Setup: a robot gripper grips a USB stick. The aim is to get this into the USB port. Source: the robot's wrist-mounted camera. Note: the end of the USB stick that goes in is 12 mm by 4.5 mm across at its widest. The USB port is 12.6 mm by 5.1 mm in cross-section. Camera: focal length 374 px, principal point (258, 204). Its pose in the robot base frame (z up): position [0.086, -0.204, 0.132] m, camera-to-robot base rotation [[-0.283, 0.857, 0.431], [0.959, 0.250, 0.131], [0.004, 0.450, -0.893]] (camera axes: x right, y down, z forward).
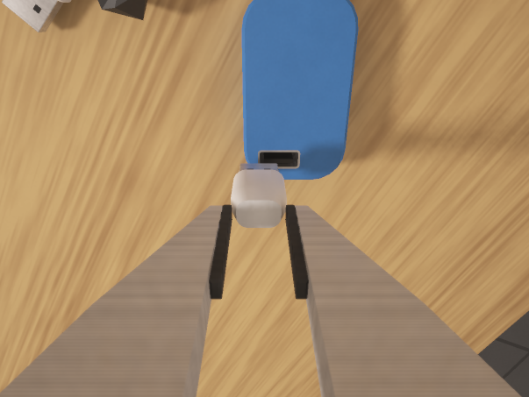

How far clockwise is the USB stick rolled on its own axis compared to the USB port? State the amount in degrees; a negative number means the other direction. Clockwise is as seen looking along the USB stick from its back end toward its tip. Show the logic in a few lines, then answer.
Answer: Across its tip, its midline runs from (240, 169) to (277, 169)
Matched to the USB port, that would run from (240, 169) to (277, 169)
So it's rolled about 0°
=> 0

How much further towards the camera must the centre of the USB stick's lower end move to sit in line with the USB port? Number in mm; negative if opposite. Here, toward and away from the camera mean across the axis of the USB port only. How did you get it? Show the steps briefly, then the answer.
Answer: Tip at (258, 169), USB port at (278, 159)
Gap along the axis ≈ 4.2 mm
Pushed straight in, it lands at (258, 165)
Its miss has a component of 4.1 px farther from the camera
Scale that way ≈ 2.85 px/mm
Offset = 4.1 / 2.85 = 1.4 mm
=> 1.4

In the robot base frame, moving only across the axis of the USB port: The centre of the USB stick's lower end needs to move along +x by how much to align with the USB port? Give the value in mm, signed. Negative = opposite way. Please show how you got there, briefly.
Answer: Move right ≈ 6.8 mm, along [-0.36, 0.93, 0.00]
Move farther from the camera ≈ -1.4 mm, along [0.93, 0.36, 0.00]
x: 6.8 × -0.36 + -1.4 × 0.93 = -3.8 mm
=> -3.8

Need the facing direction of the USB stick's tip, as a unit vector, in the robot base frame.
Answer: [0.00, 0.00, -1.00]

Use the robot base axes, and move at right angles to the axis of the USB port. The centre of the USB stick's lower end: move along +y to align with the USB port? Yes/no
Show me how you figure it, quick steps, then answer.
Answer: Move right ≈ 6.8 mm, along [-0.36, 0.93, 0.00]
Move farther from the camera ≈ -1.4 mm, along [0.93, 0.36, 0.00]
y: 6.8 × 0.93 + -1.4 × 0.36 = 5.8 mm
=> Yes

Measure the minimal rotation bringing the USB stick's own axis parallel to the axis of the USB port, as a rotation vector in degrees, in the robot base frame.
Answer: [0, 0, 0]

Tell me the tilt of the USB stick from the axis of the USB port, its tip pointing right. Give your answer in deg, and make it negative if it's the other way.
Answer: 0

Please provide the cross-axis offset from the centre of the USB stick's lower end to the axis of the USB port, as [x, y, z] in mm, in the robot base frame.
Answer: [-3.8, 5.8, 0.0]

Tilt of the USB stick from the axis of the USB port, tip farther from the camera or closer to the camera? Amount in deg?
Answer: 0 deg

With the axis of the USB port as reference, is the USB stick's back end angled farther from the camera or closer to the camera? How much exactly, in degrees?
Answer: 0 deg
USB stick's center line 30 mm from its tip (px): (258, 214)
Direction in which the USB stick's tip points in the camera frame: [0.00, -0.45, 0.89]
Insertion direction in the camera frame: [0.00, -0.45, 0.89]
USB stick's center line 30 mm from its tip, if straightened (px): (259, 214)
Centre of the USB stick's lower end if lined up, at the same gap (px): (279, 163)
